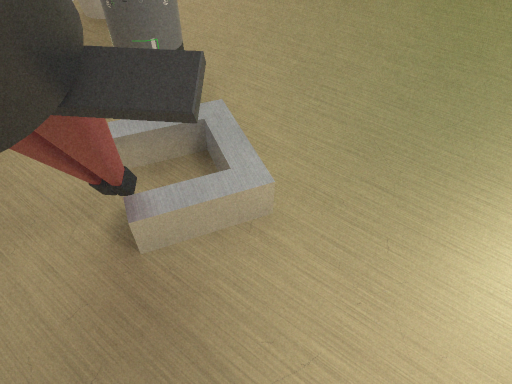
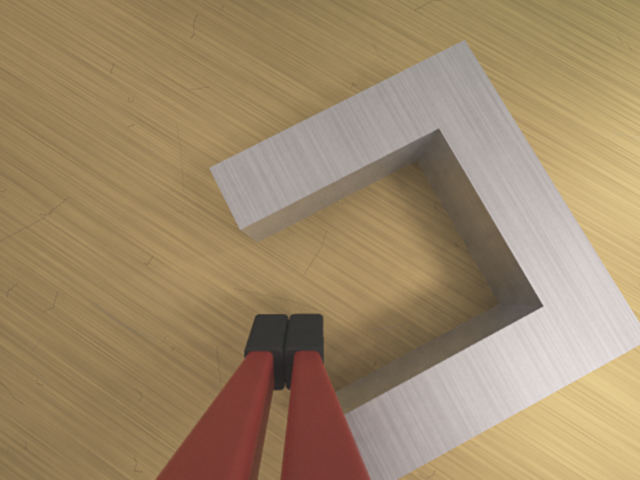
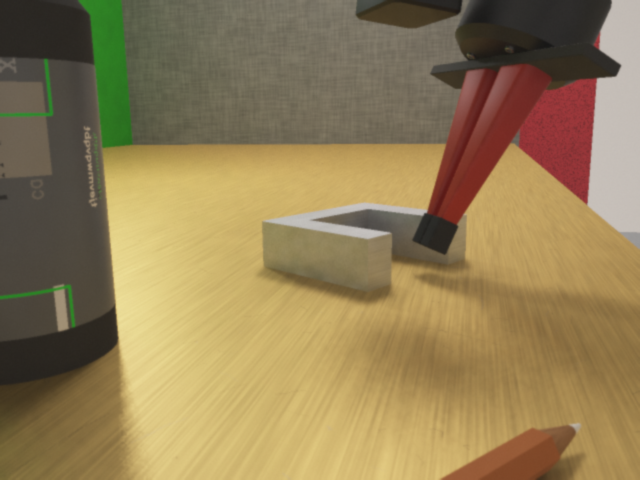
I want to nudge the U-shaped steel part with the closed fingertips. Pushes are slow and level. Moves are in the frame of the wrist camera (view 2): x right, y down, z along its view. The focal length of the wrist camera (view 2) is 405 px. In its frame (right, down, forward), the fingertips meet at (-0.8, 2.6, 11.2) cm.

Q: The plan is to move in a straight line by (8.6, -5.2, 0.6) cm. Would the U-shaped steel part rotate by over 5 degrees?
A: No.
